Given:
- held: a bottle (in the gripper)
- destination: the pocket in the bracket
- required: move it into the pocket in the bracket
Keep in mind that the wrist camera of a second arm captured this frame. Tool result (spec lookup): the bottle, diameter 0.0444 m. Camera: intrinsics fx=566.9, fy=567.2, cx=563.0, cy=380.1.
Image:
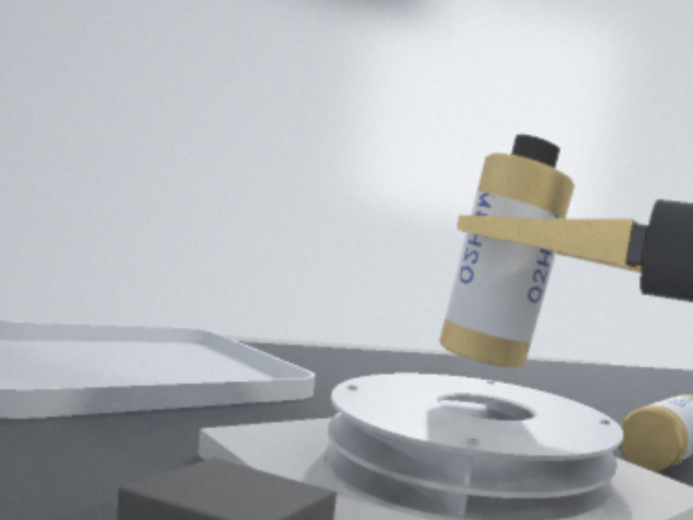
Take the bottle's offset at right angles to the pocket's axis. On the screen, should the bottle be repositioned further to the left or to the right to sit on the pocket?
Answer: It should be repositioned further to the right.
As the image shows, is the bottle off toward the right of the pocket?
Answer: No
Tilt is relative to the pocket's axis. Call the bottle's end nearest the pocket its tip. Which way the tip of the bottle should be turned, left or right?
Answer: It should be turned to the right.
